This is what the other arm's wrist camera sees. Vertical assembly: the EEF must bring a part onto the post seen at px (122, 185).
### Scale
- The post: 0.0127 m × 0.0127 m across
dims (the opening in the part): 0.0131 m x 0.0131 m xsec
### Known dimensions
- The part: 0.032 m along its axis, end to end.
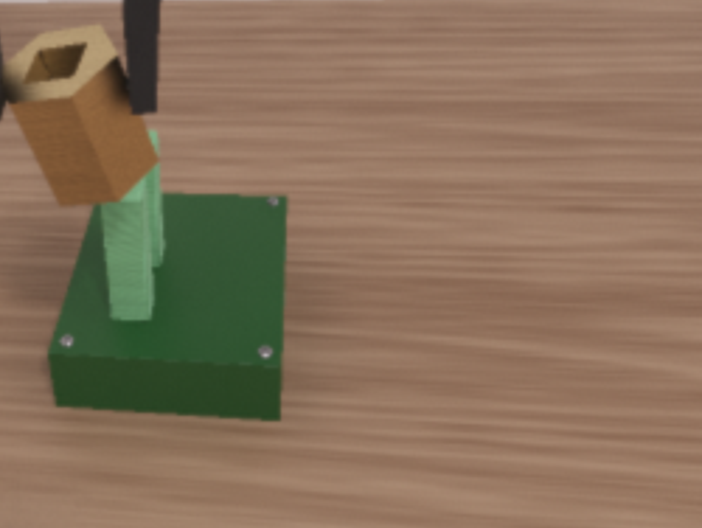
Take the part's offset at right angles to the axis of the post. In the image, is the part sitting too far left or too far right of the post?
Left
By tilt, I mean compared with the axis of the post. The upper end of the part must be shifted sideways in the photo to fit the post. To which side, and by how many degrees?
Right, 15°
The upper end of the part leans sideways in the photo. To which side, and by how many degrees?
Left, 15°
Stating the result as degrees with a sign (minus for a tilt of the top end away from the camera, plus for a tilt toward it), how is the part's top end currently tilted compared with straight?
+7°
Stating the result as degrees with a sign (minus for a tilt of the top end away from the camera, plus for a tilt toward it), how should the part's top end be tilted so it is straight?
-7°
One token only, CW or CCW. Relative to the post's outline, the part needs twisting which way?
CCW
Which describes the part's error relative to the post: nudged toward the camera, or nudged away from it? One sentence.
It's nudged toward the camera.
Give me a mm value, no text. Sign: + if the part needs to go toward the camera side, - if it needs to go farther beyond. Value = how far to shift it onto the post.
-42.5
